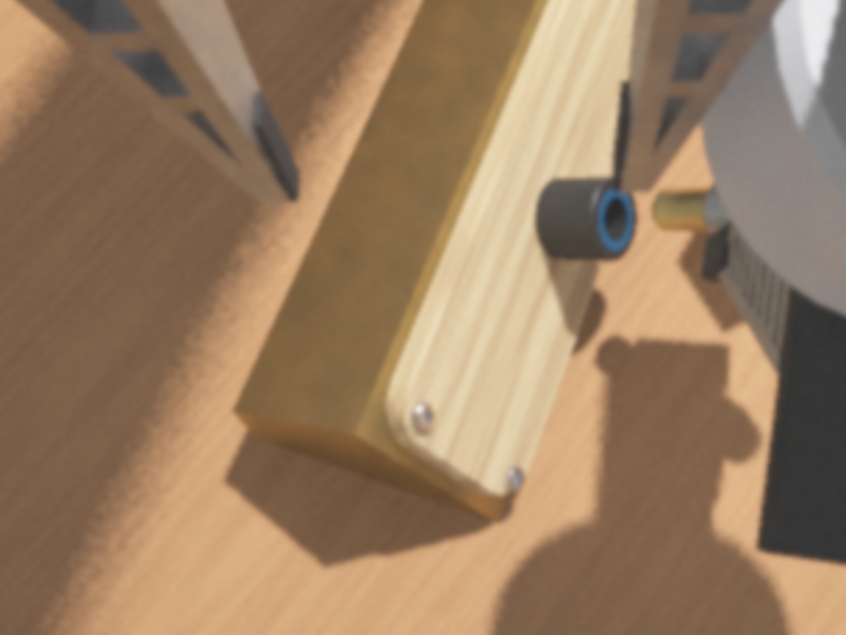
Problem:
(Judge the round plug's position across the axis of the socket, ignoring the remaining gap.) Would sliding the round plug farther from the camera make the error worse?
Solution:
No

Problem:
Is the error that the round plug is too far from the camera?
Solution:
No

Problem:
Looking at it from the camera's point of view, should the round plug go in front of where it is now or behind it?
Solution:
behind

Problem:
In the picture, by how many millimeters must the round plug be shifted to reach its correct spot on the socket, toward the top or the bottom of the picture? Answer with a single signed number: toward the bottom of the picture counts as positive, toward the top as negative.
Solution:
+2.1 mm
